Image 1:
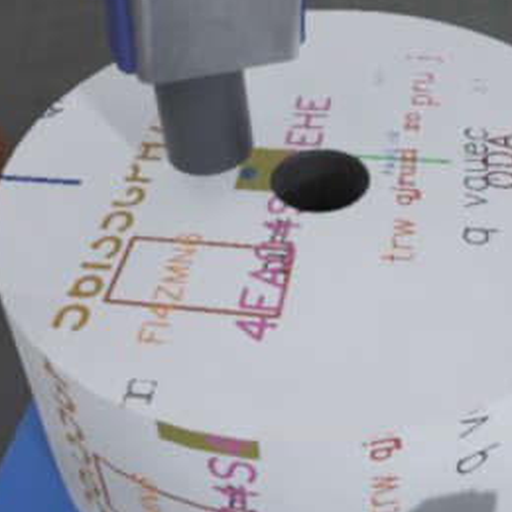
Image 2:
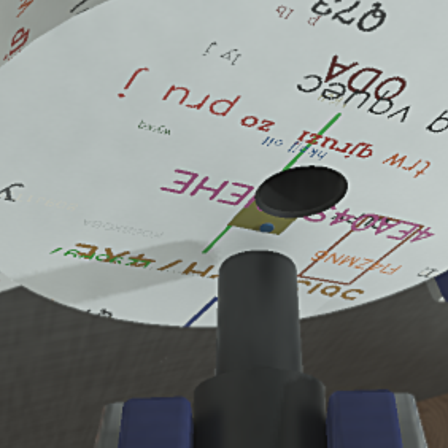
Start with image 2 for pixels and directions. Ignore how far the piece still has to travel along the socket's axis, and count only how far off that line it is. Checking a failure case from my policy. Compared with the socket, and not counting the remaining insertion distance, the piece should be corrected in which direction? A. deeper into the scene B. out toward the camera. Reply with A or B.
B
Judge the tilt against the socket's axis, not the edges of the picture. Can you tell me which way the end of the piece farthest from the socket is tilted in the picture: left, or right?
Left
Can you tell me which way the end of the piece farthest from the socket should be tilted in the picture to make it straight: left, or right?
Right
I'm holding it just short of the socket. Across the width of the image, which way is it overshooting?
To the left.
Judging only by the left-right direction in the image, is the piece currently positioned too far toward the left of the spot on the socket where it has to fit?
Yes
